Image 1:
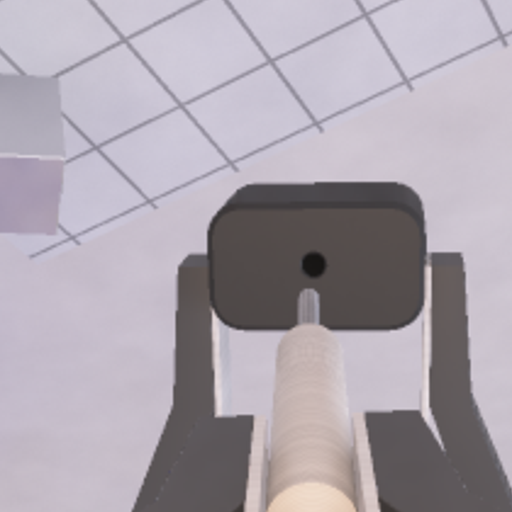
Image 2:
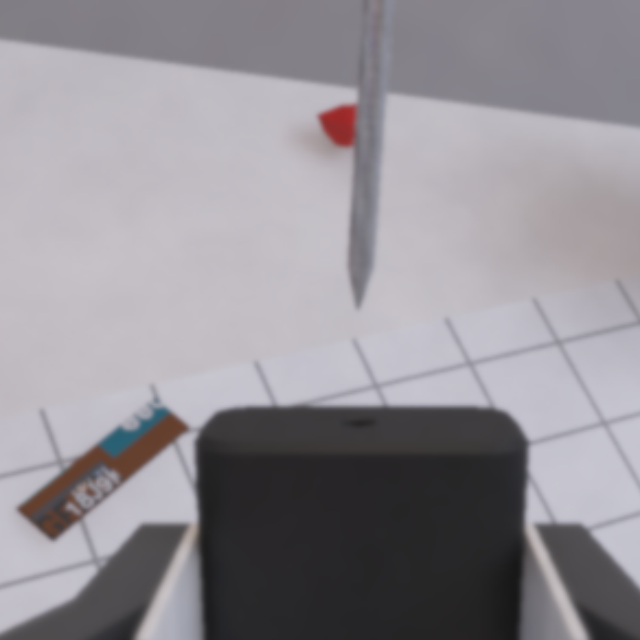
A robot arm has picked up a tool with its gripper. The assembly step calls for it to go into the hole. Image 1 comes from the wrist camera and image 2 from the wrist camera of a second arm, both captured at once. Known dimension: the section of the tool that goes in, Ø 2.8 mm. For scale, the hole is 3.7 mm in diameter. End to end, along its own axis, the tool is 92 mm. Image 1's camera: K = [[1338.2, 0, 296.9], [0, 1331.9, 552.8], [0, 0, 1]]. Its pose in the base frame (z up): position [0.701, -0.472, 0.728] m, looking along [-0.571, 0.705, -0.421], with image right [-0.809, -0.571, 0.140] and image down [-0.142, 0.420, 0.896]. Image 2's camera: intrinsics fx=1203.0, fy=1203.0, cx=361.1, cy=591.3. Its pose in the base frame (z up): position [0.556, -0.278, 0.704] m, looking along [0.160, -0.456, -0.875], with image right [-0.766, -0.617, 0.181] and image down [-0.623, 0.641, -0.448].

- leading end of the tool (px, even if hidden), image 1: [308, 291]
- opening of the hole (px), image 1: [313, 265]
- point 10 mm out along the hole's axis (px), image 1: [309, 277]
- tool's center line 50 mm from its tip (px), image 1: [310, 391]
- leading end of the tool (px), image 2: [357, 309]
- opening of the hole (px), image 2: [357, 421]
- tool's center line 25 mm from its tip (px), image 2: [376, 34]
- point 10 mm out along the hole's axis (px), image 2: [357, 324]
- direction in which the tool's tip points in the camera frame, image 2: [-0.07, 0.93, 0.36]
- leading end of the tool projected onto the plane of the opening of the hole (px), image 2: [358, 425]
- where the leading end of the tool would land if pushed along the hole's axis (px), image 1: [313, 276]

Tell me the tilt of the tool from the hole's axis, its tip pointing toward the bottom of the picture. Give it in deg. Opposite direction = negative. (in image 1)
-1.4

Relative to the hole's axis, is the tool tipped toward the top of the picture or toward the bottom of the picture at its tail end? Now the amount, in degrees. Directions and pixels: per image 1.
down, 1.4°

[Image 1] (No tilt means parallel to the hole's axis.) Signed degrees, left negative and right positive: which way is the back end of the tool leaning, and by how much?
+3.9°

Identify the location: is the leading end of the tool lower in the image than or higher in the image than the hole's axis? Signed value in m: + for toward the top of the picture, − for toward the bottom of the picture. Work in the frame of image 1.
-0.0017

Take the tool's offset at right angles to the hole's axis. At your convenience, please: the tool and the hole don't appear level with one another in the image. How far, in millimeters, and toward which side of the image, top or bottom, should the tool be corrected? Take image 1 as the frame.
Toward the top, 1.7 mm
